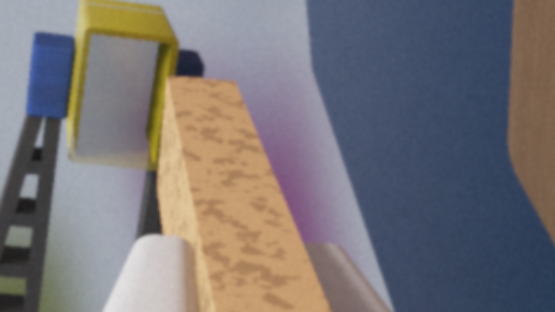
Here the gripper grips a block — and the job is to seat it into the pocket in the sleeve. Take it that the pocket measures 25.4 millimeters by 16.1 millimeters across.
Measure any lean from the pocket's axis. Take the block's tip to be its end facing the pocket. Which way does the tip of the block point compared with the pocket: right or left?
Right

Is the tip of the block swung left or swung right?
It's swung right.

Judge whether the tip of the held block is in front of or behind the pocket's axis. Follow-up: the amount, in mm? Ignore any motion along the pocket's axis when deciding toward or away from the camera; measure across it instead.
7 mm behind

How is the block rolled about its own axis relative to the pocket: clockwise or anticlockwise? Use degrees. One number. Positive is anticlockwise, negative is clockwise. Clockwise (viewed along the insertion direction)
4

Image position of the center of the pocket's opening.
(123, 101)

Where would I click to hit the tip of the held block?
(195, 134)

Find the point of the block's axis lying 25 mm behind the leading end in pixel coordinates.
(207, 183)

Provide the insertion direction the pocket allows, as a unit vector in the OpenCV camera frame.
[-0.14, -0.34, 0.93]

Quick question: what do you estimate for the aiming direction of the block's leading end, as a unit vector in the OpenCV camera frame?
[-0.09, -0.35, 0.93]

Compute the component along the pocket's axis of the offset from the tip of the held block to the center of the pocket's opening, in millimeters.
12

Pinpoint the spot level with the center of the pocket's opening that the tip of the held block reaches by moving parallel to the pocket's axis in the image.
(187, 115)

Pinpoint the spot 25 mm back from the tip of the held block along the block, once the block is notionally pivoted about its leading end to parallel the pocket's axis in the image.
(215, 182)
